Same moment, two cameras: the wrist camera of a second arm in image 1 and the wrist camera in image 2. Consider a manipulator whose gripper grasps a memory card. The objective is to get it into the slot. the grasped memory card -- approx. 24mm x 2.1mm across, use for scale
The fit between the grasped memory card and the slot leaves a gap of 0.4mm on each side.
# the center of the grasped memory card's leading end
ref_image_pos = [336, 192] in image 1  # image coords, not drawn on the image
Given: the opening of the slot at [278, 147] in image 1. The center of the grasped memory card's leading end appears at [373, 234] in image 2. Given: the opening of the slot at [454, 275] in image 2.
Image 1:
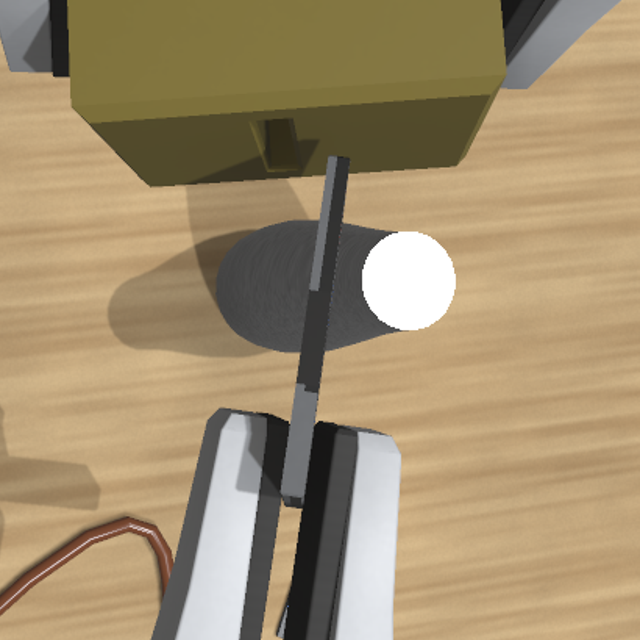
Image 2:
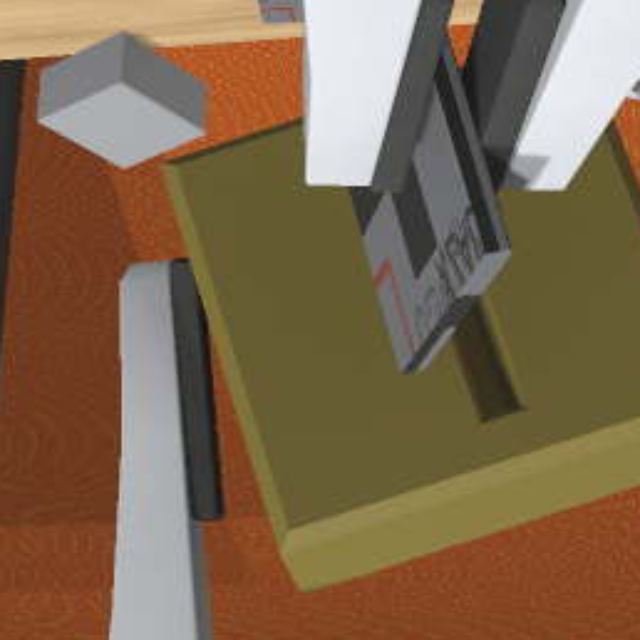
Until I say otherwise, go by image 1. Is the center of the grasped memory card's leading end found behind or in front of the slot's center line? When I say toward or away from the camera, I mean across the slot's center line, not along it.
behind
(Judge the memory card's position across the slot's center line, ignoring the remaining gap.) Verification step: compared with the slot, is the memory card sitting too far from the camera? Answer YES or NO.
YES
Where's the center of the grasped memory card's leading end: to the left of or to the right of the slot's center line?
right
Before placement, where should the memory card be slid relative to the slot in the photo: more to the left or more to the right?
It should be slid more to the left.
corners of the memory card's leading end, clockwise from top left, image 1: [328, 154], [350, 157], [342, 225], [324, 222]
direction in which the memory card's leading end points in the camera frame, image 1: [0.15, -0.95, 0.26]
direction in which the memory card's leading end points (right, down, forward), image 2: [-0.14, 0.21, 0.97]
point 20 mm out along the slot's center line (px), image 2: [445, 177]
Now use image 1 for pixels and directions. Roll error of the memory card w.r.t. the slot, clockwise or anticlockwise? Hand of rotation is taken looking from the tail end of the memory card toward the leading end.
clockwise
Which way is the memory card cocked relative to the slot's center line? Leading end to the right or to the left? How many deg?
right, 11°
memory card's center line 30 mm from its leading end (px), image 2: [442, 95]
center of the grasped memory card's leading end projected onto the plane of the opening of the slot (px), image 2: [377, 254]
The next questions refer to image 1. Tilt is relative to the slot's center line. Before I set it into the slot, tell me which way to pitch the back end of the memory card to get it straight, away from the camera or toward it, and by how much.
Away from the camera by 8°
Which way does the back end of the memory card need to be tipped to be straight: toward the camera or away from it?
The back end needs to be tipped away from the camera.
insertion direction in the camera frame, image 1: [-0.05, -0.99, 0.14]
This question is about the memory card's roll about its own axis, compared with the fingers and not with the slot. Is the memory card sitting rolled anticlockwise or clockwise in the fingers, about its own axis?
anticlockwise
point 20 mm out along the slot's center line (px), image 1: [290, 343]
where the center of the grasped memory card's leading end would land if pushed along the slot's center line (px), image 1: [333, 151]
